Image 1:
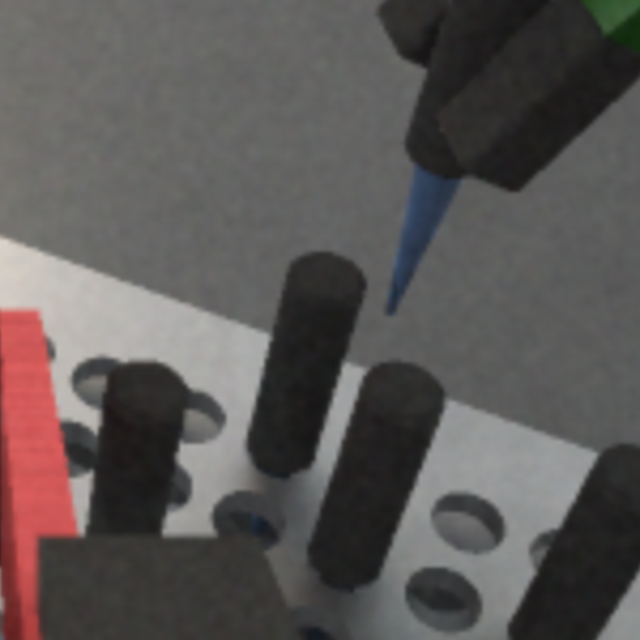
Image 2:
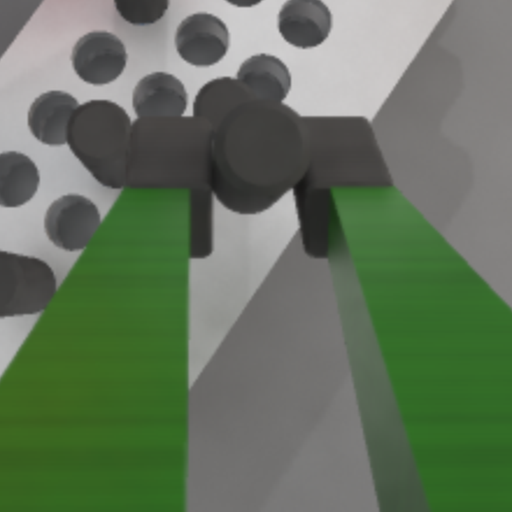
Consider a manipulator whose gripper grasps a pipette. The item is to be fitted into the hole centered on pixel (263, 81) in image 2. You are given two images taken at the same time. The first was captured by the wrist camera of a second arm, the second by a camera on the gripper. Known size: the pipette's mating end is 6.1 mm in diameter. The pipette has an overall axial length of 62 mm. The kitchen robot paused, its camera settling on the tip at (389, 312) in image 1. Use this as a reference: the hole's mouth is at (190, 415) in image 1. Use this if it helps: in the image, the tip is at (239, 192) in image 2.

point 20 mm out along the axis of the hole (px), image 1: (209, 321)
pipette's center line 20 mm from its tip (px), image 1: (429, 199)
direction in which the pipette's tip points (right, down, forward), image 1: [-0.03, 0.68, 0.73]
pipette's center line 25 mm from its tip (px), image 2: (246, 178)
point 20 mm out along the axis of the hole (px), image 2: (270, 57)
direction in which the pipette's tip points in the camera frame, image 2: [-0.01, 0.14, 0.99]
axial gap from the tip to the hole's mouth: 24.5 mm
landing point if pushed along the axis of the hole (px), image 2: (234, 204)
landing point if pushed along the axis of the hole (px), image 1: (351, 428)

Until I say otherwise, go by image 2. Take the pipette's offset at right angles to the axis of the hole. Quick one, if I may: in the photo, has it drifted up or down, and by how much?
Down, 21.8 mm

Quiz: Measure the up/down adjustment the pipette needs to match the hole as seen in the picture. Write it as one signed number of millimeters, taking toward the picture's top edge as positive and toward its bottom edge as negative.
+21.8 mm

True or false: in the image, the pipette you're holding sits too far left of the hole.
True

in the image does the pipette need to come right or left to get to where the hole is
right

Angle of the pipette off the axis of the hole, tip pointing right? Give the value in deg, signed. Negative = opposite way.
0

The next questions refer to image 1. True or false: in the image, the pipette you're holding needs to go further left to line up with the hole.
True

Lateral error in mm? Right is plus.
21.7 mm
